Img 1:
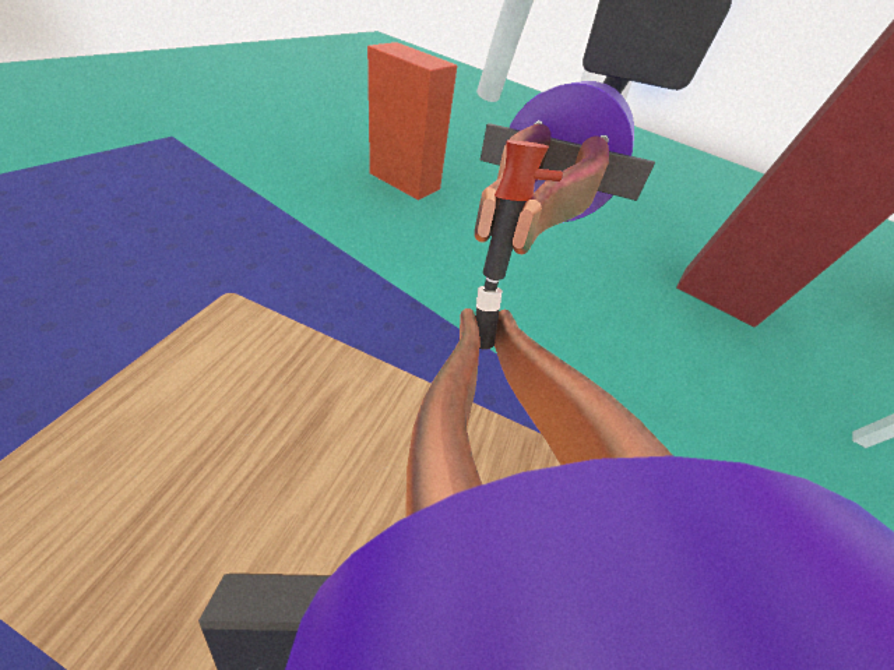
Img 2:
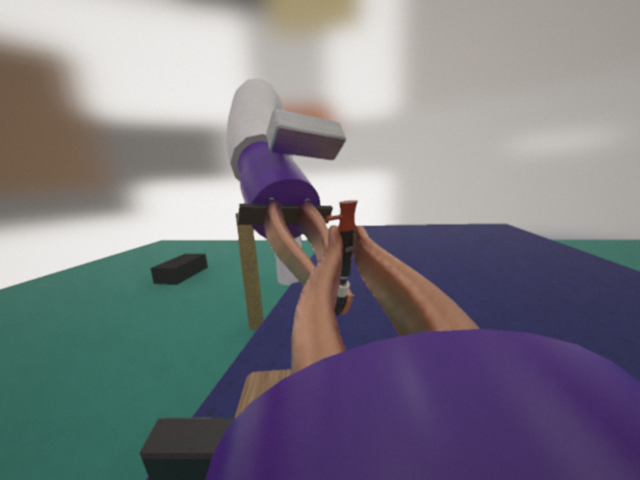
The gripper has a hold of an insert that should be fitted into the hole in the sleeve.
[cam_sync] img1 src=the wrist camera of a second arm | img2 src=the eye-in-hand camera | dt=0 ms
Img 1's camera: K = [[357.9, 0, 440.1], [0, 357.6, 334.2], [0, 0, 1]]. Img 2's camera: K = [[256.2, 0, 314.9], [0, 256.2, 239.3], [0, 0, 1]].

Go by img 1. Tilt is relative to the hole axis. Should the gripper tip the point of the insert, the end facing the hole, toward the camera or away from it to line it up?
Toward the camera
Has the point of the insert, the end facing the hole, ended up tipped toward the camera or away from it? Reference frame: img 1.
Away from it
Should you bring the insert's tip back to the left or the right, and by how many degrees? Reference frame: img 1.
The right, 7°
